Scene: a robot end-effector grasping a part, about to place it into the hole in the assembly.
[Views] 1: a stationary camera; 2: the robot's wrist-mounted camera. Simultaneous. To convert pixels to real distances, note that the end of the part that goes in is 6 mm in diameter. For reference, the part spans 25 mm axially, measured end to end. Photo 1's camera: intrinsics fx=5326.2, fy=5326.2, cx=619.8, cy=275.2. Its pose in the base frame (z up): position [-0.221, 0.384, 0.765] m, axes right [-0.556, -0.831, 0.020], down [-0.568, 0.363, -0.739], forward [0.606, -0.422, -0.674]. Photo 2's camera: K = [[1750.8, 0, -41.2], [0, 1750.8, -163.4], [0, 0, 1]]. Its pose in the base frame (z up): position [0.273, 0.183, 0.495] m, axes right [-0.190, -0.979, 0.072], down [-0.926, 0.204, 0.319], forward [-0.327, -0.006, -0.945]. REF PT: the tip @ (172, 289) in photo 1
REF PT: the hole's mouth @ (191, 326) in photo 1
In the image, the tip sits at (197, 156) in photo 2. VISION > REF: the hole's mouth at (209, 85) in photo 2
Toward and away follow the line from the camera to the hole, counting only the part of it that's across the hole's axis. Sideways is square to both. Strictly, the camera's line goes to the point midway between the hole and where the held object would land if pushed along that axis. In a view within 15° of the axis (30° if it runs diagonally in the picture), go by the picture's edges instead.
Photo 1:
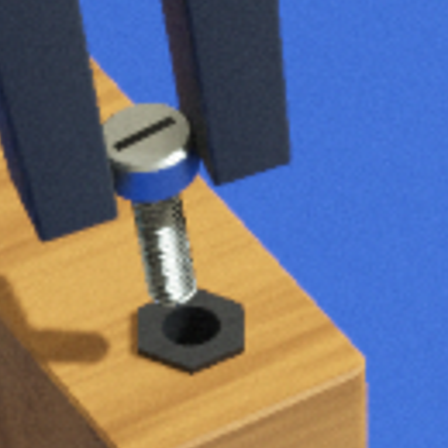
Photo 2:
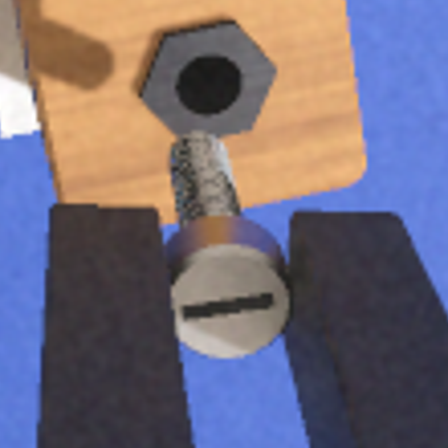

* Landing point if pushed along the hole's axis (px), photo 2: (179, 111)

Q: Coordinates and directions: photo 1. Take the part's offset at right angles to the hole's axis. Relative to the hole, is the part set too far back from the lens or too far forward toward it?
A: Too far forward toward the lens, 4 mm.
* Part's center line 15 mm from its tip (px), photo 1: (155, 197)

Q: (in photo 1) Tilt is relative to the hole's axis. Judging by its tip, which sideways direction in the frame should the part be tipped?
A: Left

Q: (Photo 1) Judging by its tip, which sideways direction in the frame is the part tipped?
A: Right
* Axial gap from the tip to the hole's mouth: 9 mm
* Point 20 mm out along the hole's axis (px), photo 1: (185, 199)
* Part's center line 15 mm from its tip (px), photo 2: (214, 241)
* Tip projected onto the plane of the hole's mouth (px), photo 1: (175, 348)
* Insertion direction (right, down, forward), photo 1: [-0.02, 0.74, 0.67]

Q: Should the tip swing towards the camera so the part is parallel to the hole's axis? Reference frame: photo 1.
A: Yes

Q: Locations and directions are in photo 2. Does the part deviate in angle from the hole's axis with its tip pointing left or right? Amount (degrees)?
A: 5° right

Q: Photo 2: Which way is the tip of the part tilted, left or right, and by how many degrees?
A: Right, 5 degrees
